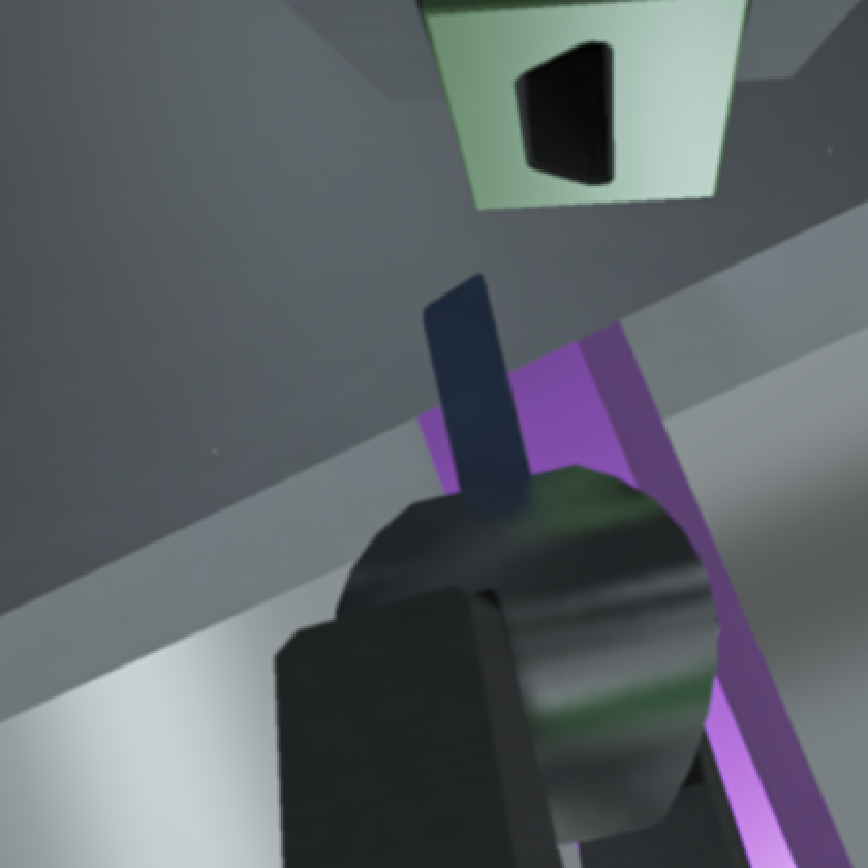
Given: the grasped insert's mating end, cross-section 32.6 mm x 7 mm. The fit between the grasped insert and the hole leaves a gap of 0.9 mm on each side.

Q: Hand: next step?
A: Tilt the grasped insert's rear end 11° left and 4° to the far side, pivoting on its tip. Move the grasped insert 11.7 mm right. Then push it straight in.

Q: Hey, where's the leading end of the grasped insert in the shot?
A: (465, 336)

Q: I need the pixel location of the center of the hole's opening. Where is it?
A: (566, 123)

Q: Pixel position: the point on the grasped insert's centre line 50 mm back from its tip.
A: (573, 815)

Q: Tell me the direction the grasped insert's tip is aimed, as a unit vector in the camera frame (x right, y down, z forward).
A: [-0.21, -0.93, 0.30]

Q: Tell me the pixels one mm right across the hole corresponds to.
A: 9.1

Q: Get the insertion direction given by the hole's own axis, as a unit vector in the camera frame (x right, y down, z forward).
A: [-0.02, -0.97, 0.23]

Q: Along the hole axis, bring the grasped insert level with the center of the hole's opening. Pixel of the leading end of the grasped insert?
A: (460, 126)
